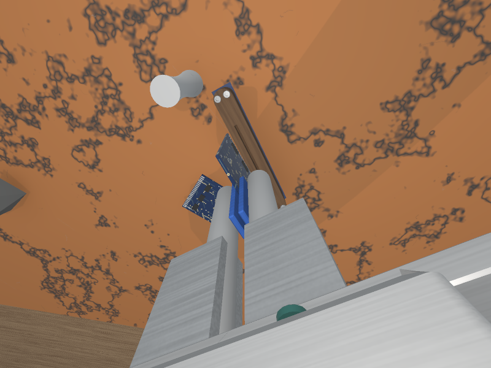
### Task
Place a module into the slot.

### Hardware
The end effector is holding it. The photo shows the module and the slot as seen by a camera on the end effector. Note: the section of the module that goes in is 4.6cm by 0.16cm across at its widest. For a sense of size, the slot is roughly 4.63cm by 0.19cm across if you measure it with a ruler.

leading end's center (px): (243, 161)
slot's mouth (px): (248, 150)
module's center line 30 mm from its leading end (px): (242, 173)
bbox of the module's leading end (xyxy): [226, 133, 258, 186]
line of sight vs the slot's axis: 17 degrees
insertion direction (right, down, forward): [0.00, -0.41, 0.91]
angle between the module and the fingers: 4 degrees
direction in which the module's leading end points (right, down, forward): [0.01, -0.35, 0.94]
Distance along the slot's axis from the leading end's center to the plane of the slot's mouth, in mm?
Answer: Can't tell exactly at this size: probably 9 to 31 mm. A closer look would settle it.
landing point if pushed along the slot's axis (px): (243, 150)
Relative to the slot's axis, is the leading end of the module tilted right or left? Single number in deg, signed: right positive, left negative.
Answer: 0
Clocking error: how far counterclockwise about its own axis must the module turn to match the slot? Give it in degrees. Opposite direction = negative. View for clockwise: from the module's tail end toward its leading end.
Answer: -3
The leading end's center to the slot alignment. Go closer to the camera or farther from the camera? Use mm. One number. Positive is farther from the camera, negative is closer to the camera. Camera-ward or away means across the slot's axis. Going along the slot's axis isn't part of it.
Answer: 1
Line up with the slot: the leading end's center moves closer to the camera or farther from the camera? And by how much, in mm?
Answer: farther, 1 mm
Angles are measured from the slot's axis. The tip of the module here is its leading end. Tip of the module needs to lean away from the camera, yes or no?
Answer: No
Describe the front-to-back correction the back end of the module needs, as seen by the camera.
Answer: Leaning away from the camera
